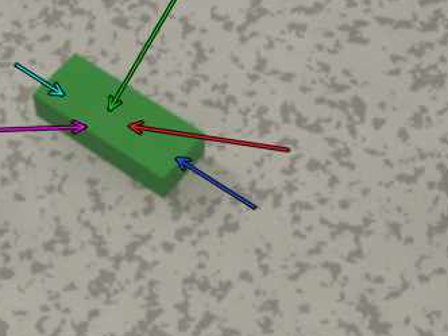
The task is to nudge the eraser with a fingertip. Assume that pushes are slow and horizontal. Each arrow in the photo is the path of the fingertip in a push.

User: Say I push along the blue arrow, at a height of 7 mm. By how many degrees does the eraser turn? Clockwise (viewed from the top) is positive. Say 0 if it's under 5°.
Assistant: 0
